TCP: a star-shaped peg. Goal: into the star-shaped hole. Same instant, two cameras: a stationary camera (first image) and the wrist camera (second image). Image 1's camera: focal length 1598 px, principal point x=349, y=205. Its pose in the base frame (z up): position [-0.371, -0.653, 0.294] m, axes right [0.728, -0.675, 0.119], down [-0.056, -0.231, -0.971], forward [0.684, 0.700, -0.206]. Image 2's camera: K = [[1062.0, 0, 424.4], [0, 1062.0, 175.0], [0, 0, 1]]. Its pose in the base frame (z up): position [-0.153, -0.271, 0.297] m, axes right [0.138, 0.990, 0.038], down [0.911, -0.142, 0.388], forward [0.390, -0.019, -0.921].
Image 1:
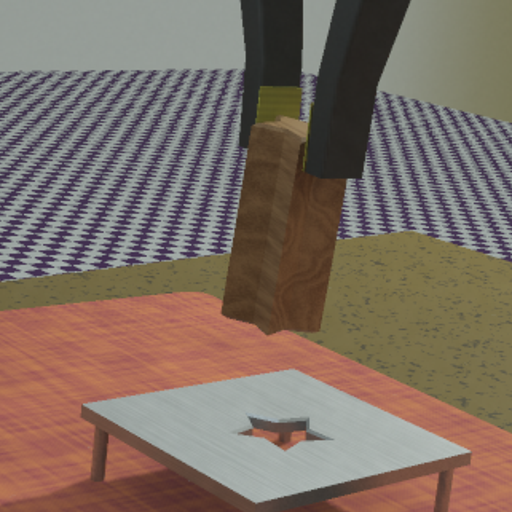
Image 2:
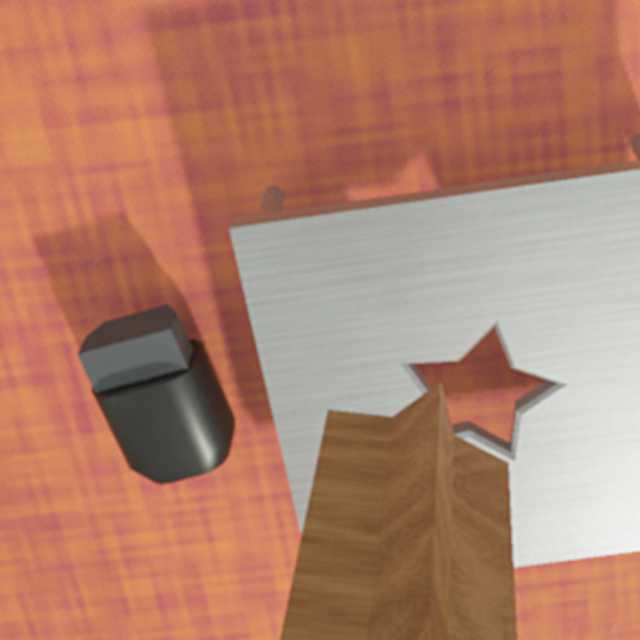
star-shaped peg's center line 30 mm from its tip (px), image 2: x=398, y=588
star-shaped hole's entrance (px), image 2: x=478, y=396
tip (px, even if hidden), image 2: x=410, y=455
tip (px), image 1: x=270, y=320
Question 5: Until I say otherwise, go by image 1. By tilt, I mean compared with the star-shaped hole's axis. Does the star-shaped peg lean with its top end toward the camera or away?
toward
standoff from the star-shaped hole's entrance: 46 mm
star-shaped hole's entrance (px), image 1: x=280, y=430
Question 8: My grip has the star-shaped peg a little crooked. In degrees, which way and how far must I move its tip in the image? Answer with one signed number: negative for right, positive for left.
-3°
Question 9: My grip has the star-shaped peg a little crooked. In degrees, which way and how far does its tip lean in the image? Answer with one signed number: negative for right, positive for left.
3°
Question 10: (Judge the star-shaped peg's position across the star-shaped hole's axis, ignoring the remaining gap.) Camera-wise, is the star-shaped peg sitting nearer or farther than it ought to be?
nearer
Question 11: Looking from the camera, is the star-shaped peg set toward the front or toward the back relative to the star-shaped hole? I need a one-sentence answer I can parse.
It is set toward the front.
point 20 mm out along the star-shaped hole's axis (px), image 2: x=487, y=454
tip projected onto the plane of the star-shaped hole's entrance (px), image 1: x=255, y=453
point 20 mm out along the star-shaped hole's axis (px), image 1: x=287, y=374
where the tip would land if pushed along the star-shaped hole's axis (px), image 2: x=404, y=318
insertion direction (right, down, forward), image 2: [-0.04, -0.39, 0.92]
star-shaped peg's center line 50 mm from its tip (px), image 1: x=296, y=172
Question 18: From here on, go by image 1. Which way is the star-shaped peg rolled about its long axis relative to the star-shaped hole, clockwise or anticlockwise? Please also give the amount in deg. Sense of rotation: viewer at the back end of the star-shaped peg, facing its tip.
clockwise, 8°
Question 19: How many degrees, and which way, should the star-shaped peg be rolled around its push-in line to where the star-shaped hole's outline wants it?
8° counterclockwise.
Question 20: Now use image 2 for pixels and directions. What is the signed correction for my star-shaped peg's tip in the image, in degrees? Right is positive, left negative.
-5°
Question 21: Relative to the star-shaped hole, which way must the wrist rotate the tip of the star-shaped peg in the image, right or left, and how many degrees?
Left, 5 degrees
